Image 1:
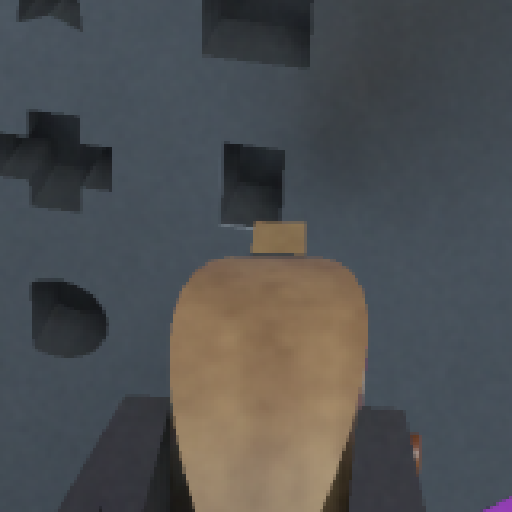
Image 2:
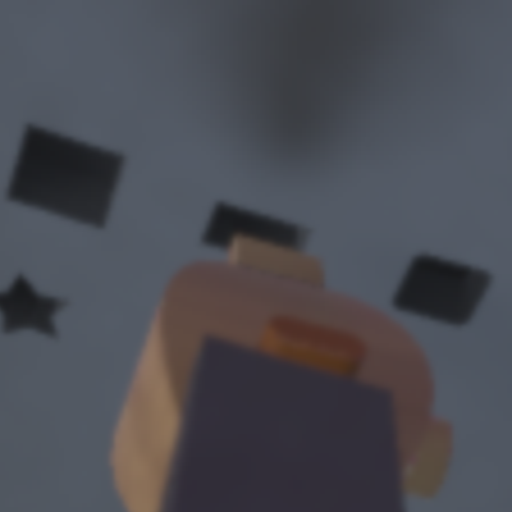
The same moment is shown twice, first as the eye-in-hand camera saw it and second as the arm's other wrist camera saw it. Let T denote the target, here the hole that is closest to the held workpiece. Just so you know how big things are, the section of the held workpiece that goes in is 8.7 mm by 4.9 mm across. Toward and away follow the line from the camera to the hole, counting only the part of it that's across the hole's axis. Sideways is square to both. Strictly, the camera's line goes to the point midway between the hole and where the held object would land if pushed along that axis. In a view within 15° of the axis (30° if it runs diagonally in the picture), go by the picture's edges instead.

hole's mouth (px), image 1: [251, 188]
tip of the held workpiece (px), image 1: [279, 256]
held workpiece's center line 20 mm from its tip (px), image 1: [268, 408]
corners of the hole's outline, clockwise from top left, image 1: [222, 143], [282, 151], [279, 232], [220, 224]
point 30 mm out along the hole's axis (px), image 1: [163, 395]
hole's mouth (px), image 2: [256, 237]
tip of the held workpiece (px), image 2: [272, 265]
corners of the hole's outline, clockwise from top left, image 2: [218, 202], [311, 230], [293, 270], [201, 243]
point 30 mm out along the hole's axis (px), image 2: [226, 462]
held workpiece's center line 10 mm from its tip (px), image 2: [271, 326]
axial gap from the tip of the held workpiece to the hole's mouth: 9 mm
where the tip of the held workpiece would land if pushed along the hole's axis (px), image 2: [279, 206]
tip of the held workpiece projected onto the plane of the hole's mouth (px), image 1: [298, 202]
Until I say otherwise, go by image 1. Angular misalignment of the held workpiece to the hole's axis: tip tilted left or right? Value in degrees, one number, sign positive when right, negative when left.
-10.5
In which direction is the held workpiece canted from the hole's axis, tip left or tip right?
left
